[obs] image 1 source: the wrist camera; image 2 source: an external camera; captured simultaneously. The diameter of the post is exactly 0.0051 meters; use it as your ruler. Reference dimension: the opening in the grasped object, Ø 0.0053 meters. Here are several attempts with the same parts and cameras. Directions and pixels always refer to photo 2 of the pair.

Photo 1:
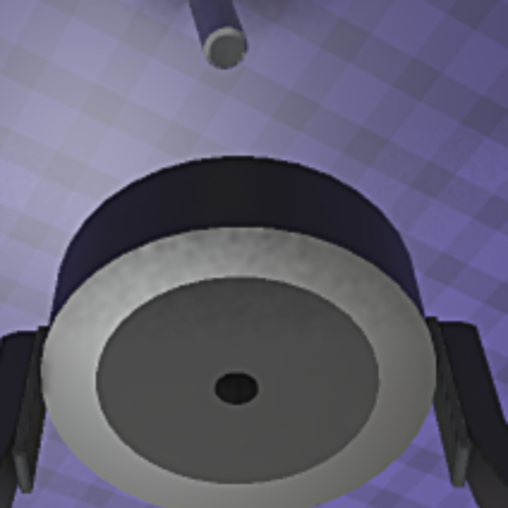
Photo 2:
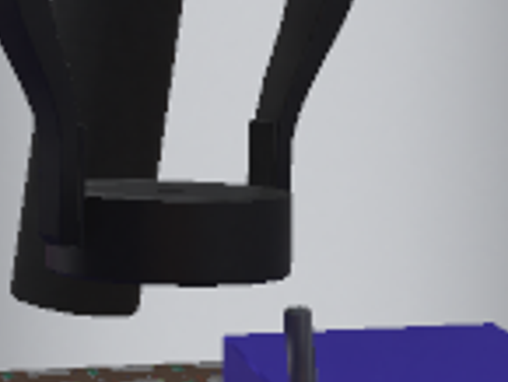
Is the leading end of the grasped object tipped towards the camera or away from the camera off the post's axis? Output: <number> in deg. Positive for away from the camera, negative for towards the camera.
-4.7

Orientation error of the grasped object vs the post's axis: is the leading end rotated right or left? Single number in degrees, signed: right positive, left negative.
-6.4
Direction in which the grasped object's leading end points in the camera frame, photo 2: [-0.03, 1.00, -0.01]
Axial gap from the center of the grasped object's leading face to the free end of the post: 3.3 mm

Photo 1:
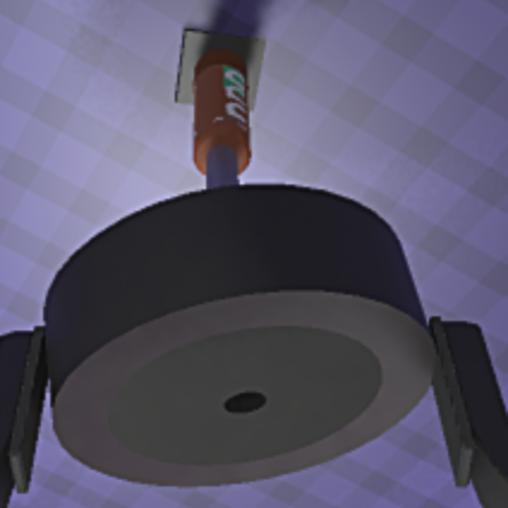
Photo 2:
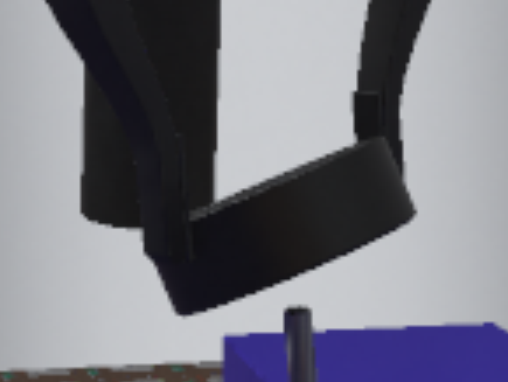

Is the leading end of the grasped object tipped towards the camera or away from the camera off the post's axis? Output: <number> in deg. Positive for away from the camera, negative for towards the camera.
-7.1

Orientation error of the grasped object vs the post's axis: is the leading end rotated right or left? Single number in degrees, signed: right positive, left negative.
18.5
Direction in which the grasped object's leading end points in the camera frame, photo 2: [0.39, 0.92, -0.07]
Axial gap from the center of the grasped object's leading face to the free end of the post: 7.8 mm
